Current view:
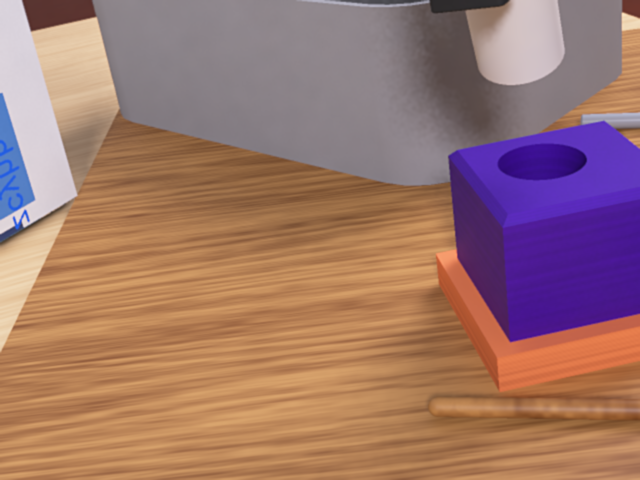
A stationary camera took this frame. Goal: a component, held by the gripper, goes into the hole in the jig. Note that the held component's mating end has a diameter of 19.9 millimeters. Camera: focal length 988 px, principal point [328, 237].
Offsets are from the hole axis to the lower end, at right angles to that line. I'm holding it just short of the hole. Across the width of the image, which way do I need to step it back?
To the right.
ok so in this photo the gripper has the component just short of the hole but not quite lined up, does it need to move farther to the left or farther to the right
farther to the right
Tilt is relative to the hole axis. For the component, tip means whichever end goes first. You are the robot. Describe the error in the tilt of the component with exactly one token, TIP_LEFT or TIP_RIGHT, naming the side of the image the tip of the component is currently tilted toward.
TIP_RIGHT
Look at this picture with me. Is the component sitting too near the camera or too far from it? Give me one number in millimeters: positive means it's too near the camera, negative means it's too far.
-2 mm
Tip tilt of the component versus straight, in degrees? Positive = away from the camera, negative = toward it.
+19°
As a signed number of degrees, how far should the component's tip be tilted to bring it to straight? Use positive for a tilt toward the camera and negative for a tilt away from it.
+19°
